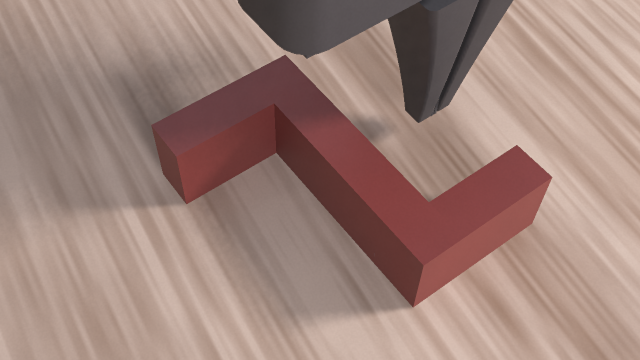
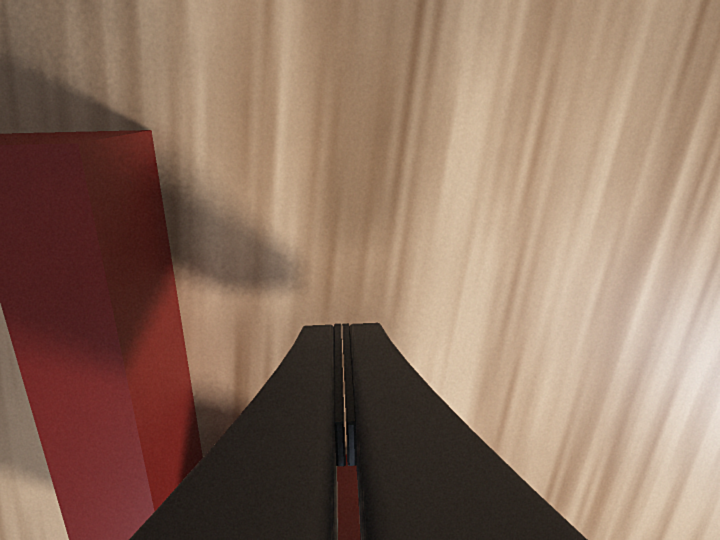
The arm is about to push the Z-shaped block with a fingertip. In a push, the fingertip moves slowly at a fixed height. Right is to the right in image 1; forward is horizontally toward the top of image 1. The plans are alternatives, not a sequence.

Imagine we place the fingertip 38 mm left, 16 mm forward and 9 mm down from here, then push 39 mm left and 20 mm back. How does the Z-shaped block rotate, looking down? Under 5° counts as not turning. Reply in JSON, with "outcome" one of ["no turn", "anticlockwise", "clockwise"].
{"outcome": "anticlockwise"}

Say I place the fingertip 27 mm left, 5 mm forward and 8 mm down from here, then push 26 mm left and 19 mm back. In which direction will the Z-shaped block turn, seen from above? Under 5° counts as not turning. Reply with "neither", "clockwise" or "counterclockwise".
counterclockwise

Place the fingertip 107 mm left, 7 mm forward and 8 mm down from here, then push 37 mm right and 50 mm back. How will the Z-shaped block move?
It slides, and turns counterclockwise by about 15° (seen from above).

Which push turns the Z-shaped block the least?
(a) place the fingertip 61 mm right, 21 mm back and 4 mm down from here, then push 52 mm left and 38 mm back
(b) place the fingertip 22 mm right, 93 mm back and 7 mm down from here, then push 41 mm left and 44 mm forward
(b)

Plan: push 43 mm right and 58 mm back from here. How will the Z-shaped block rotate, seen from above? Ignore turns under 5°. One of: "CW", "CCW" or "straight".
CW

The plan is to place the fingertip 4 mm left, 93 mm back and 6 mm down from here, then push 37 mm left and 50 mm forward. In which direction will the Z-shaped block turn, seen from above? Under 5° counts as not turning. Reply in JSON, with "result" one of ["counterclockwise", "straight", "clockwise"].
{"result": "straight"}

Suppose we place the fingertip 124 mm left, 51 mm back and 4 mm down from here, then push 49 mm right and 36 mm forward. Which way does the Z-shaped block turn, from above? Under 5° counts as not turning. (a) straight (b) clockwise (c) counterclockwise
b

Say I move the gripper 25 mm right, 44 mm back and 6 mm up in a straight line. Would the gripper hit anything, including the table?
Yes.

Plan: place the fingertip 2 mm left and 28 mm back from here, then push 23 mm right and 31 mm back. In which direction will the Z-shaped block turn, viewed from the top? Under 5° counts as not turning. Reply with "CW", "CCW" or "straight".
CW

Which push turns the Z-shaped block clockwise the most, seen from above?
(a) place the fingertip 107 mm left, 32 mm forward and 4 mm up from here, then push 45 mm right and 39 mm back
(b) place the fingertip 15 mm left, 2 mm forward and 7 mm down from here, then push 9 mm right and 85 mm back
(b)

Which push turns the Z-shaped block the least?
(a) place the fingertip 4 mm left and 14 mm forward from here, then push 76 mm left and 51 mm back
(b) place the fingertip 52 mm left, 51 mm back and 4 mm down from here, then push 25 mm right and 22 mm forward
(b)
